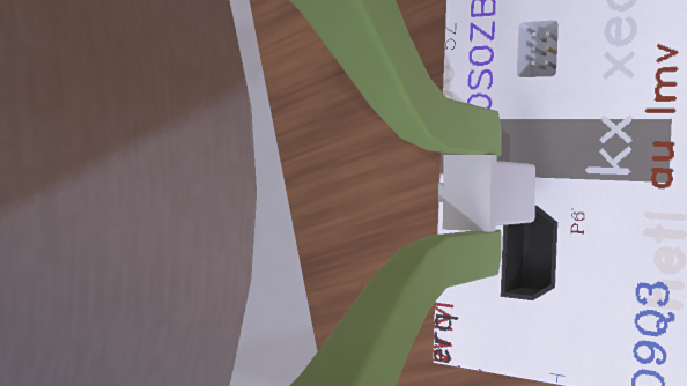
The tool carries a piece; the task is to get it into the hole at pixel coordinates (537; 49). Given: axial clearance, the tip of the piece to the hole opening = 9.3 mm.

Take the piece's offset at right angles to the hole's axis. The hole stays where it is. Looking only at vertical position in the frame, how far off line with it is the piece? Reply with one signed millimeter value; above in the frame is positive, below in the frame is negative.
-28.6 mm
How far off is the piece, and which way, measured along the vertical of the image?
28.6 mm toward the bottom
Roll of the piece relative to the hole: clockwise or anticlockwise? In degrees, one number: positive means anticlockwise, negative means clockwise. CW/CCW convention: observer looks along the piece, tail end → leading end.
+1
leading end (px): x=515, y=192
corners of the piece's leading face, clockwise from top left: x=496, y=164, x=536, y=164, x=535, y=222, x=495, y=220
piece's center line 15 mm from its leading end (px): x=477, y=192
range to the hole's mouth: 13.5 cm
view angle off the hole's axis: 27°
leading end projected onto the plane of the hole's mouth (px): x=535, y=192
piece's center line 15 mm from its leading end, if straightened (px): x=477, y=192
